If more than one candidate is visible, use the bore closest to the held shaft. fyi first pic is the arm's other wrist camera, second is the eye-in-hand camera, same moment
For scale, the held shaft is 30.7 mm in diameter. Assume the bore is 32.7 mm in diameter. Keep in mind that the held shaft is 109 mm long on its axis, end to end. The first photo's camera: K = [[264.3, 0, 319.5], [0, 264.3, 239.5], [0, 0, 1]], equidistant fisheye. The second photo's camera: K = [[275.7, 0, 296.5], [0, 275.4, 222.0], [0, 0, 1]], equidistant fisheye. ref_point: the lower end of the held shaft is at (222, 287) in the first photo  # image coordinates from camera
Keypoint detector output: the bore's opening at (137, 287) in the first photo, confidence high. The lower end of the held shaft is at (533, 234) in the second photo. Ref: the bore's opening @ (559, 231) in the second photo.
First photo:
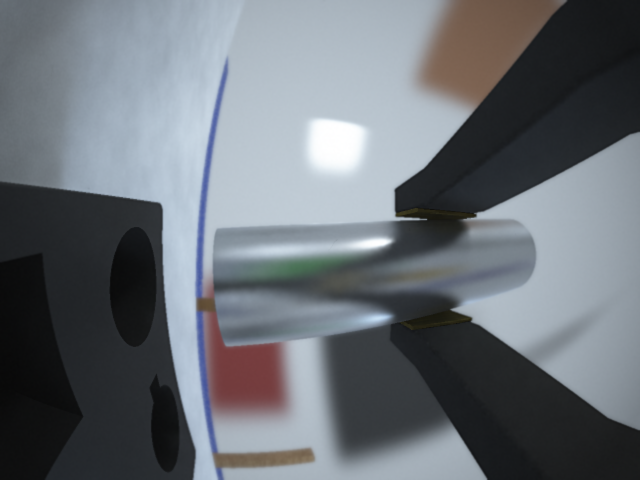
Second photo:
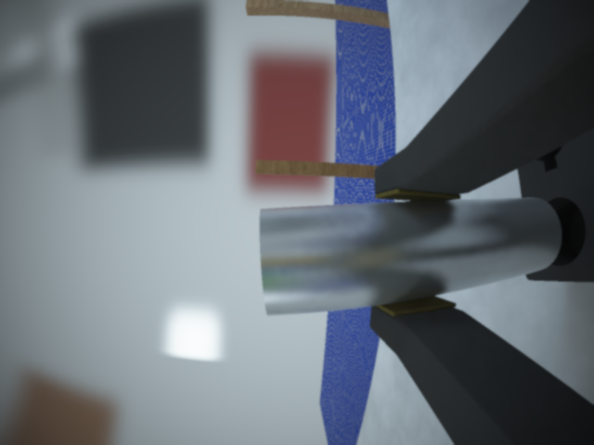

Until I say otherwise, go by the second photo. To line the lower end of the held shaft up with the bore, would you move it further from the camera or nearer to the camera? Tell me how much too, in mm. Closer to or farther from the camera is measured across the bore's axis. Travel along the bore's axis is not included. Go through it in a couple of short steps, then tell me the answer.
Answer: The second photo: tip at (533, 234), bore at (559, 231)
The first photo: tip at (222, 287), bore at (137, 287)
Let g be the gap along the axis, d the offset away from the second photo's camera, and s the offset downward in the second photo
s ≈ 1.2 mm
In the second photo it looks 11.9 mm out along the axis: 0.53 g + 0.85 d - 0.01 s = 11.9
In the first photo it looks 22.0 mm out along the axis: 0.91 g + 0.4 d - 0.07 s = 22.0
Solving: g = 24.9 mm, d = -1.5 mm
Answer: further, 1.5 mm
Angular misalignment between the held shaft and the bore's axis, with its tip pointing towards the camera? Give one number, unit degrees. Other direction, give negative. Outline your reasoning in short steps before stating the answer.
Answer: If it were straight, the held shaft would be seen about 37° from end-on
It's seen about 37° from end-on
Its back end leans 37 - 37 = 0°
Answer: 0
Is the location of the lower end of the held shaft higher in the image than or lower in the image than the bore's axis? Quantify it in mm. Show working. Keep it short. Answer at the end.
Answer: Tip at (533, 234), bore at (559, 231)
Gap along the axis ≈ 24.8 mm
Pushed straight in, it lands at (561, 234)
Its miss has a component of 2.5 px toward the bottom of the picture
Scale that way ≈ 2.12 px/mm
Offset = 2.5 / 2.12 = 1.2 mm
Answer: lower, 1.2 mm
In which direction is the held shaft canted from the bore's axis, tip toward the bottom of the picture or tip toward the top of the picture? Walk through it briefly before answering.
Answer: Tip at (533, 234)
50 mm back along its center line: (446, 246)
If it were straight, that would be at (445, 234)
The difference has a component of 12.4 px toward the bottom of the picture
At about 3.02 px/mm, that's 12.4 / 3.02 = 4.1 mm
Its back end leans asin(4.1 / 50) = 5° that way, so its tip points toward the top of the picture
Answer: up
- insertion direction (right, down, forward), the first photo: [-0.96, -0.03, -0.26]
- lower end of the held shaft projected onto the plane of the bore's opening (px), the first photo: (135, 283)
